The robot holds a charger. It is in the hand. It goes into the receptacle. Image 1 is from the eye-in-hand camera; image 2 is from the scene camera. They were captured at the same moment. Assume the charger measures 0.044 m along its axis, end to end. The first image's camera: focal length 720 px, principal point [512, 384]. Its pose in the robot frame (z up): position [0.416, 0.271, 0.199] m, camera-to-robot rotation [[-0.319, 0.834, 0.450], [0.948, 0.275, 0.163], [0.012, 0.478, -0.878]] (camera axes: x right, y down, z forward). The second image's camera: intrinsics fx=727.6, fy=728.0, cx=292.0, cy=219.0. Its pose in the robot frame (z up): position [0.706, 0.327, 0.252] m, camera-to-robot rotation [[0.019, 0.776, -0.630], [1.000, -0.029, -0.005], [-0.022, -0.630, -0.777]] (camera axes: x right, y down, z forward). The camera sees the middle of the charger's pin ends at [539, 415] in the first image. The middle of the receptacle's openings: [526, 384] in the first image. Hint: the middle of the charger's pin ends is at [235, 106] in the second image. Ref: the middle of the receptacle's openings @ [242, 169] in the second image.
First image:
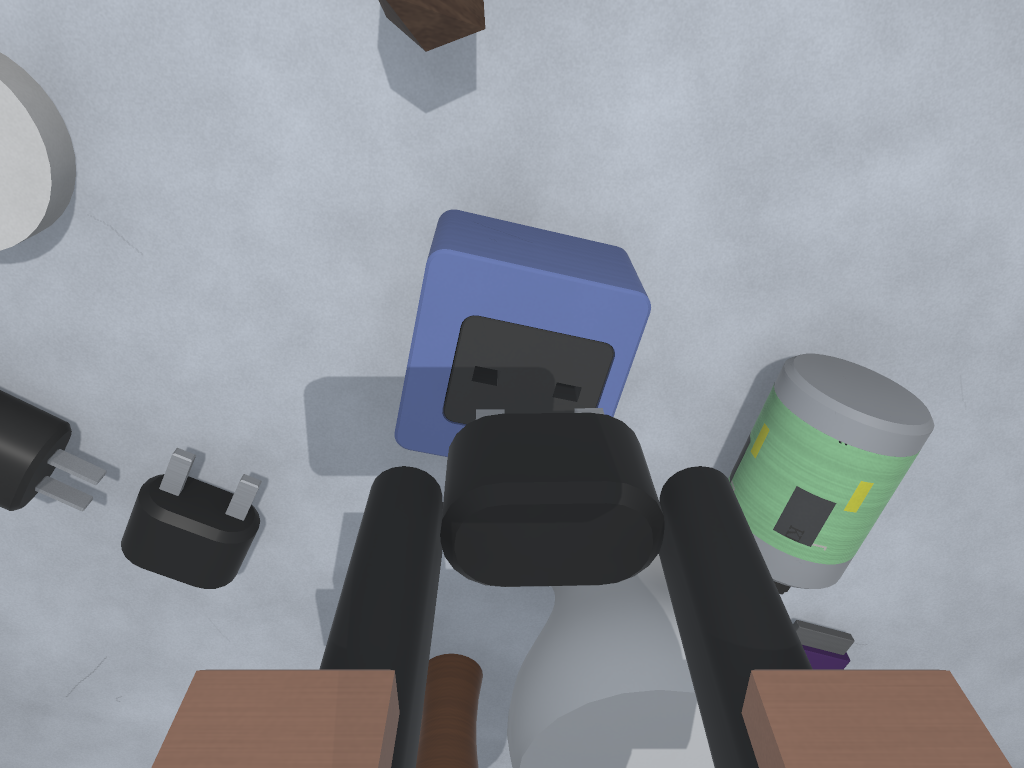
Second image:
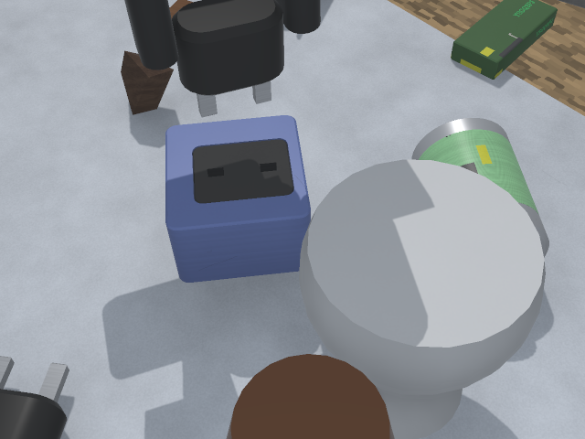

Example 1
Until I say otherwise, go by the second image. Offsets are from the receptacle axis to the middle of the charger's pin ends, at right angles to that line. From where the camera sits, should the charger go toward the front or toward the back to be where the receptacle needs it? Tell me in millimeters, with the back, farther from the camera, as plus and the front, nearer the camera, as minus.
-7 mm

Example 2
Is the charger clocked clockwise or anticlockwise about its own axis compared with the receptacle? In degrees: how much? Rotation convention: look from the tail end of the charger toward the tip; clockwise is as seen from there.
13° anticlockwise

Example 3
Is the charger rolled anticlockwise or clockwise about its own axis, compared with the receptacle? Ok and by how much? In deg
13° anticlockwise

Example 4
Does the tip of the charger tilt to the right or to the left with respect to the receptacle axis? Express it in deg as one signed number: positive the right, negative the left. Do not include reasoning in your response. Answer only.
-1

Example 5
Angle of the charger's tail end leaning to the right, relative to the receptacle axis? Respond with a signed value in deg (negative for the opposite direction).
1
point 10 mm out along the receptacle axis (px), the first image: [528, 403]
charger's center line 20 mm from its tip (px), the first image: [545, 466]
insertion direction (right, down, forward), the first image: [-0.01, -0.48, 0.88]
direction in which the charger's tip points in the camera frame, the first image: [-0.02, -0.48, 0.88]
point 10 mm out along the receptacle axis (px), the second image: [240, 152]
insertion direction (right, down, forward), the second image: [0.02, 0.63, 0.78]
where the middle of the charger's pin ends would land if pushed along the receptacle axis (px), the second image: [241, 156]
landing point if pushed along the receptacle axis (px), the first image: [534, 359]
